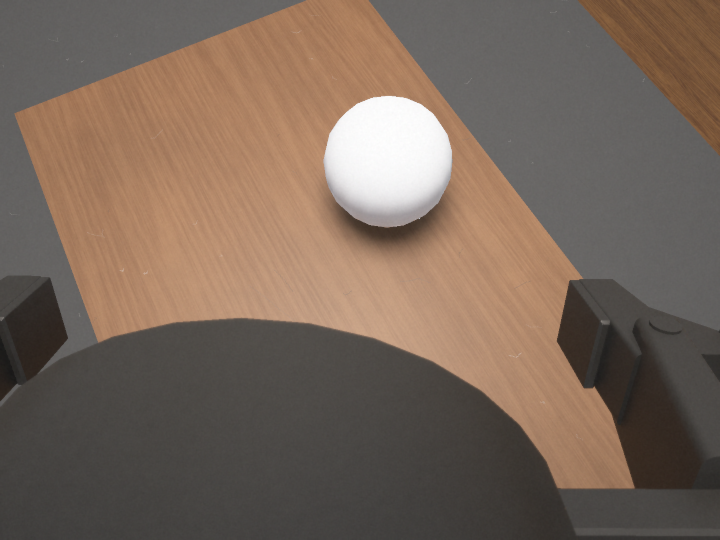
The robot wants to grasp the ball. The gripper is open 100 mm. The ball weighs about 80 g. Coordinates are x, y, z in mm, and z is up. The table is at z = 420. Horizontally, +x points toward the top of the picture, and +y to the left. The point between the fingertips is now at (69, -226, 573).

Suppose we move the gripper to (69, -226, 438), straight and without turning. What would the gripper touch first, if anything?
Nothing

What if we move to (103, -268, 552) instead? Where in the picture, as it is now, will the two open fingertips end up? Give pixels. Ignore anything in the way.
(291, 213) and (672, 215)

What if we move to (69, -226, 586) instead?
(21, 283) and (588, 286)

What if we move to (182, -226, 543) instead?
(181, 18) and (479, 20)
